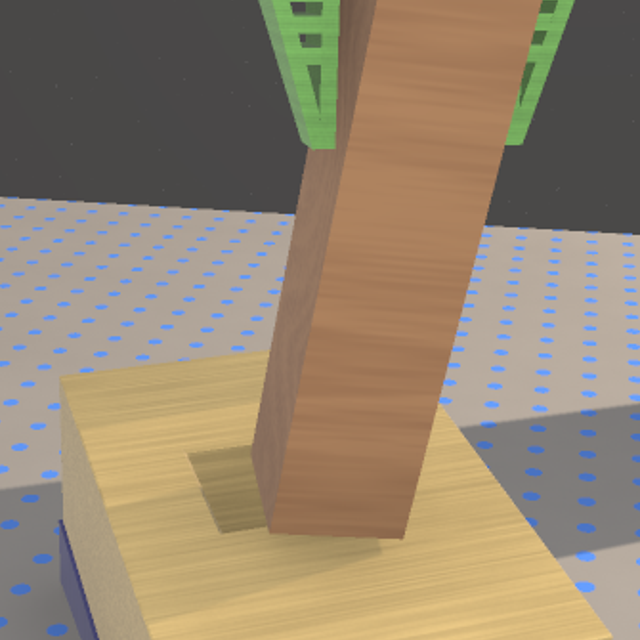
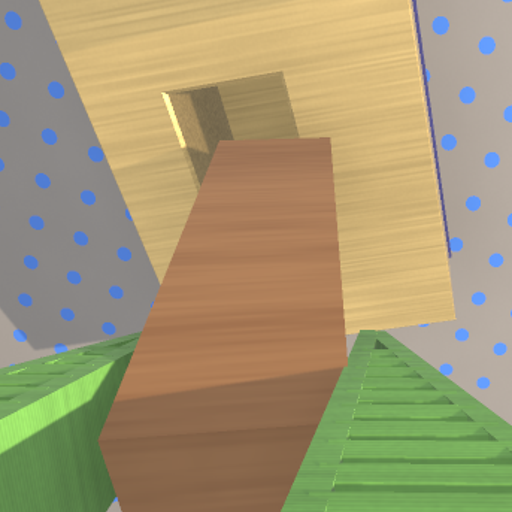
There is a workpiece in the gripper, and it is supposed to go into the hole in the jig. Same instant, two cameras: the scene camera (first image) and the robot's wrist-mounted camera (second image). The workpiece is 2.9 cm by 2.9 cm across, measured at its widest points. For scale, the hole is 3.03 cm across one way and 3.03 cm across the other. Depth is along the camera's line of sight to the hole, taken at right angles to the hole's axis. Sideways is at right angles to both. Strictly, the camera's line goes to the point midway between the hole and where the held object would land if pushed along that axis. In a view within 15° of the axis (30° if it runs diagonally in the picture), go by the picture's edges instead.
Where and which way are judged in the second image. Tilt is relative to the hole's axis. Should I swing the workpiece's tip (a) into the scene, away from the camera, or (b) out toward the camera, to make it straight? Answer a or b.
b

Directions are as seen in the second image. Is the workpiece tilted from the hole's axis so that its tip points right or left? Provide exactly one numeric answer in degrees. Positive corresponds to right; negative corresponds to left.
-5

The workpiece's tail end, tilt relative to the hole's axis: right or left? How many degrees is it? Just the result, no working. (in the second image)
Right, 5°

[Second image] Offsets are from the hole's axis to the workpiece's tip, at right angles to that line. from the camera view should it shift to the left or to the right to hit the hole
to the left

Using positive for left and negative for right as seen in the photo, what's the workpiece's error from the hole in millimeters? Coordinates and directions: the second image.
-15.2 mm

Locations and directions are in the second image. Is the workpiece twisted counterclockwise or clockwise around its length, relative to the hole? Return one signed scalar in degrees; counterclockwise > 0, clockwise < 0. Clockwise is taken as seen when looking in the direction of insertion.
-9

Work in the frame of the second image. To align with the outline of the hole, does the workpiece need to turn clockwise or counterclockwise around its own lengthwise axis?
Counterclockwise

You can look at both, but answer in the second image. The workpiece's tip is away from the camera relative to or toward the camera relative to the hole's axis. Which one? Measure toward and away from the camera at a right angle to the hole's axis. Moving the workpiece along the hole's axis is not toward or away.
Away

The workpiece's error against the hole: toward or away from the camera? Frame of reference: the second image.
Away
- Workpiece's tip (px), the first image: (324, 495)
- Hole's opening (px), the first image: (269, 479)
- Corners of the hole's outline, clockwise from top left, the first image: (186, 450), (310, 432), (355, 509), (223, 530)
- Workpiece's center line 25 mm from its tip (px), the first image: (346, 398)
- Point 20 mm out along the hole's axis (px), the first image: (273, 405)
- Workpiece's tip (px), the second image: (281, 191)
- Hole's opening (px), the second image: (240, 143)
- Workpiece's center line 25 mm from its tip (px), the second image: (277, 227)
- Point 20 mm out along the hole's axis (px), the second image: (223, 168)
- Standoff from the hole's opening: 3.9 mm
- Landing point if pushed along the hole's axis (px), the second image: (283, 186)
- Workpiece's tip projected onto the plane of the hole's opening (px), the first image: (323, 509)

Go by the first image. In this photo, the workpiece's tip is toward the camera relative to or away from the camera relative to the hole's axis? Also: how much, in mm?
Toward, 9.8 mm

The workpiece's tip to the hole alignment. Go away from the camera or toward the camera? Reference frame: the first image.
Away
